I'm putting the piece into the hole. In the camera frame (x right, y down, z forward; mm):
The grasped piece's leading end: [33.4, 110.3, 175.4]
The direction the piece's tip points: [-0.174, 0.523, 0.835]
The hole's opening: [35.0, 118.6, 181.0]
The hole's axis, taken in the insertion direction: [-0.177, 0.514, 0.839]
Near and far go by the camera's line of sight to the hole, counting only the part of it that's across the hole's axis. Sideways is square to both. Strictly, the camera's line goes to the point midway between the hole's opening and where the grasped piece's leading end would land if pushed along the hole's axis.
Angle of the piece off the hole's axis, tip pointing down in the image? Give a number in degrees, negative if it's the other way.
0.5
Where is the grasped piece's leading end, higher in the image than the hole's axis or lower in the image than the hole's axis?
Higher
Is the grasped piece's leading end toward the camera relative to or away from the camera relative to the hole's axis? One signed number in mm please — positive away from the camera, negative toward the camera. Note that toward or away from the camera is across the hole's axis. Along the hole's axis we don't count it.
-3.5
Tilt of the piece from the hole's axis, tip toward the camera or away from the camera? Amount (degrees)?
Away, 0.2°
